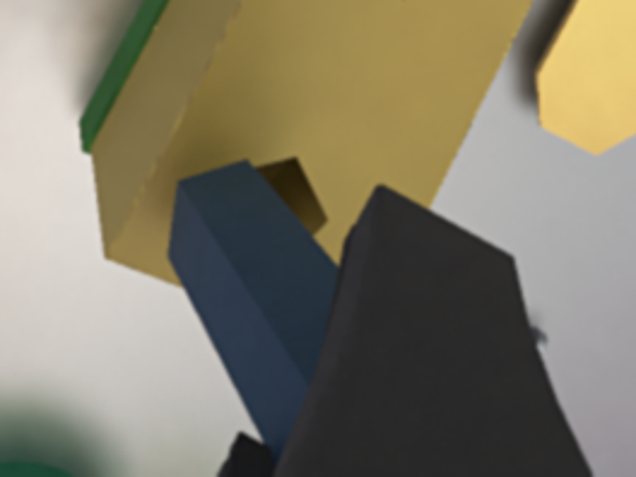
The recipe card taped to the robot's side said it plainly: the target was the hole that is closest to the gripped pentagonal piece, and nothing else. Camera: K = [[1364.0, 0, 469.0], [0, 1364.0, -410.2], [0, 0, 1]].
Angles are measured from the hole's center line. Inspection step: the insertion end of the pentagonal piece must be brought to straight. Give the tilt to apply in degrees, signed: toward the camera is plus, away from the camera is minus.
6°

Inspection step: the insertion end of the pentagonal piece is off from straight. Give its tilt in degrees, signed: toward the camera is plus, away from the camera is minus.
-6°

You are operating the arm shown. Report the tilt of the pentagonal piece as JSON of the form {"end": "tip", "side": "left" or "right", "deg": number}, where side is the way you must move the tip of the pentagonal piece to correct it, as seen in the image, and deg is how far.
{"end": "tip", "side": "right", "deg": 6}

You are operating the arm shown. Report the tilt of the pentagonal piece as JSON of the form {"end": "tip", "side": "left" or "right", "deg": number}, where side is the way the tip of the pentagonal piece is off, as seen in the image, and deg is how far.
{"end": "tip", "side": "left", "deg": 6}

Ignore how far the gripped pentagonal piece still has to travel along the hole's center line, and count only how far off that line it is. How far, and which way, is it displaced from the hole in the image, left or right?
5.6 mm left

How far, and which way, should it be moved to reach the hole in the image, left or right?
5.6 mm right

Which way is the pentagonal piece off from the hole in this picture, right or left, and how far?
Left, 5.6 mm

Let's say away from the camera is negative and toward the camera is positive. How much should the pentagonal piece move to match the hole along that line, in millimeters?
-5.5 mm

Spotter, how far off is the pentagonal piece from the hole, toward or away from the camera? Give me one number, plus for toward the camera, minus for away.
+5.5 mm
